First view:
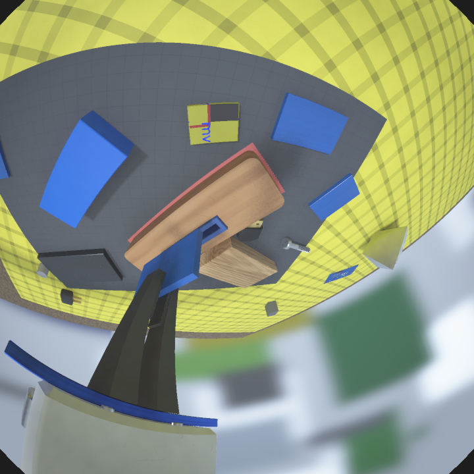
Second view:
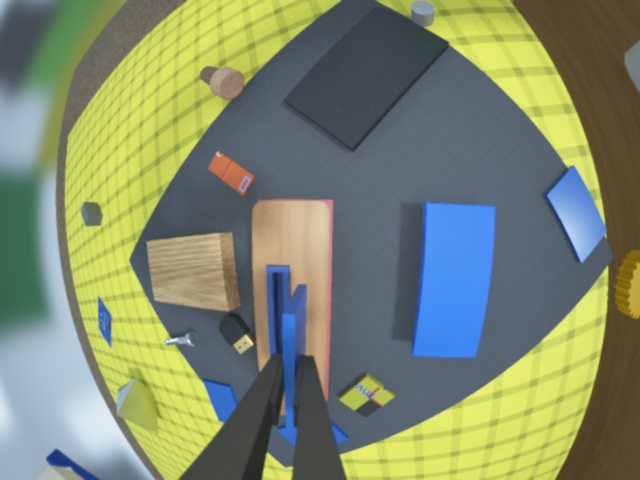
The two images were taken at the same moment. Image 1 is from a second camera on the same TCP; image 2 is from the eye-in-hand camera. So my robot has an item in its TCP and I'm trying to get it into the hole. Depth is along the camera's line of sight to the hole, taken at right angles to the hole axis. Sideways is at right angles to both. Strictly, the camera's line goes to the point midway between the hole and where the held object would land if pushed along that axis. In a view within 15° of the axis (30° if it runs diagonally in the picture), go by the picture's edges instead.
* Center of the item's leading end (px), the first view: x=170, y=250
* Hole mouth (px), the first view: x=190, y=244
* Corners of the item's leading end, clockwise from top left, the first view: x=144, y=264, x=198, y=228, x=202, y=232, x=148, y=267
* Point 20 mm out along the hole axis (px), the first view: x=186, y=260
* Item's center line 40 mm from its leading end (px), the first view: x=159, y=294
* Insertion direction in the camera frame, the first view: [-0.02, -0.61, 0.79]
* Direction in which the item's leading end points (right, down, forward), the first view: [-0.07, -0.62, 0.78]
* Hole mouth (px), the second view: x=278, y=320
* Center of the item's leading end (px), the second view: x=301, y=337
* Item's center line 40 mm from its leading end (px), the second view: x=289, y=382
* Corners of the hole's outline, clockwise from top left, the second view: x=272, y=272, x=282, y=273, x=284, y=362, x=276, y=361
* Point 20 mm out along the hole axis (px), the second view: x=272, y=334
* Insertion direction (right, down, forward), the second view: [0.01, -0.08, 1.00]
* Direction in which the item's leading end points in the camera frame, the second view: [0.06, -0.10, 0.99]
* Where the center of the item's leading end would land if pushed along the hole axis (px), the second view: x=304, y=321
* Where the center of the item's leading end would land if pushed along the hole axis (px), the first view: x=176, y=232
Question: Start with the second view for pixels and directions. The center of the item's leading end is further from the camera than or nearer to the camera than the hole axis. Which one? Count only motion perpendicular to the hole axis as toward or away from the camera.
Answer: Nearer
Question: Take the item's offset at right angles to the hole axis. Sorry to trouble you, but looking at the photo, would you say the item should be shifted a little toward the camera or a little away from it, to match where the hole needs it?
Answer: away
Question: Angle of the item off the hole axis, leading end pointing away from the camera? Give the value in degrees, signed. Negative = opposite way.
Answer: -2
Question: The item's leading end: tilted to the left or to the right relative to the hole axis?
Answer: Right
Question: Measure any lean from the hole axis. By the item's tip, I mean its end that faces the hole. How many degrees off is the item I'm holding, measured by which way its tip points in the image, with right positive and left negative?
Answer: 2°
